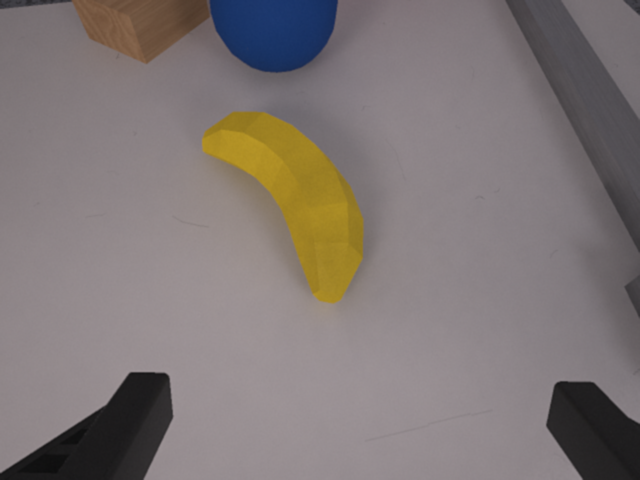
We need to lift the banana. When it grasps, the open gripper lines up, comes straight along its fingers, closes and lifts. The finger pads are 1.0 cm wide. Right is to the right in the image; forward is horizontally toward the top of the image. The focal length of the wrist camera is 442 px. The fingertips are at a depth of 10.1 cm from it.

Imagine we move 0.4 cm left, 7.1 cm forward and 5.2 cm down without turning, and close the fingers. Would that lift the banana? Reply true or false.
true
